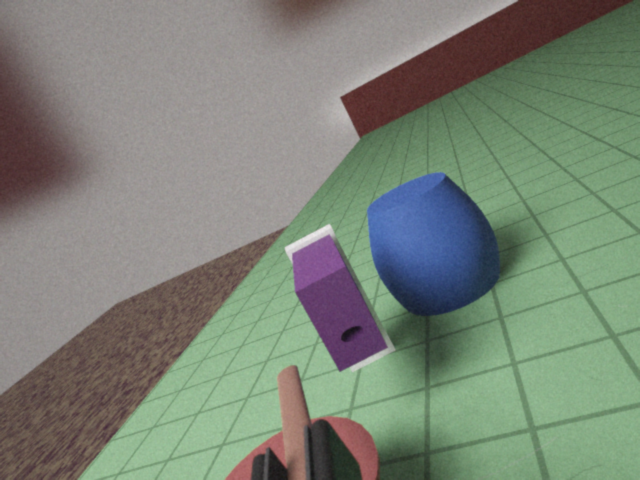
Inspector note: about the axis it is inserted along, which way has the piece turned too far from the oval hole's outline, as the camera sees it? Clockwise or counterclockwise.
counterclockwise
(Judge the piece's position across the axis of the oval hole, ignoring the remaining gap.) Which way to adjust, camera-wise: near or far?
Near.
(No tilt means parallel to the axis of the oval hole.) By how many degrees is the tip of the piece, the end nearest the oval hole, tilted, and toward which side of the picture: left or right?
4° to the left
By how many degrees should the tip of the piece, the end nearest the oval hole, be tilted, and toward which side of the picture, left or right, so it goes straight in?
4° to the right
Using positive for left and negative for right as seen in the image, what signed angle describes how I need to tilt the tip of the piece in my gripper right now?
-4°
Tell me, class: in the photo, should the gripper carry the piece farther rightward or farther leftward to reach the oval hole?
It should carry it farther rightward.
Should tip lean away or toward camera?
toward
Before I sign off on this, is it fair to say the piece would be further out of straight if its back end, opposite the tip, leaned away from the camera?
No
